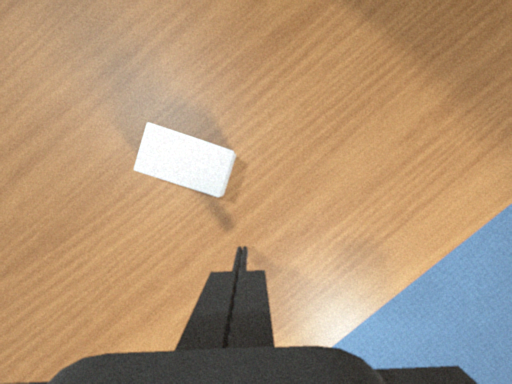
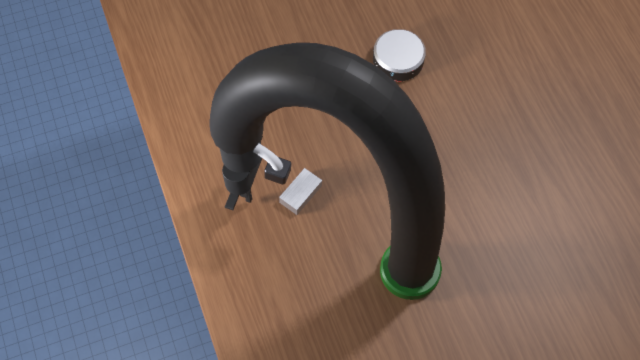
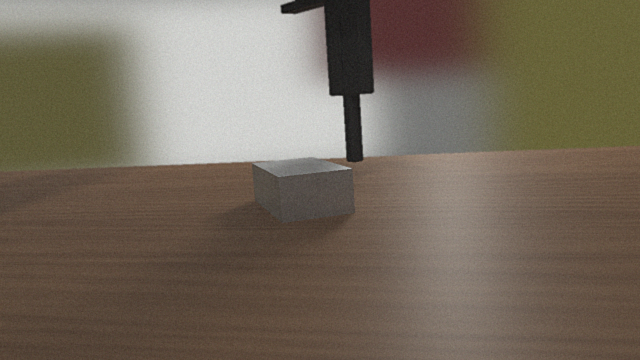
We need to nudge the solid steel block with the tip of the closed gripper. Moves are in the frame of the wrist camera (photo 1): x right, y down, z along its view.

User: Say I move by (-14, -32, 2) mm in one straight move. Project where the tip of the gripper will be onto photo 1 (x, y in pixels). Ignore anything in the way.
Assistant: (225, 210)

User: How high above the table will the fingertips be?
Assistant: 7 mm

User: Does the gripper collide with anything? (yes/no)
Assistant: no

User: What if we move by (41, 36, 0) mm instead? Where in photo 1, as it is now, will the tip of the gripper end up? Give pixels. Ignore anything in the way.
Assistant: (295, 296)

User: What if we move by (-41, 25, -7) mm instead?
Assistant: (187, 288)

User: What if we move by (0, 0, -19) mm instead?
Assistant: (240, 260)
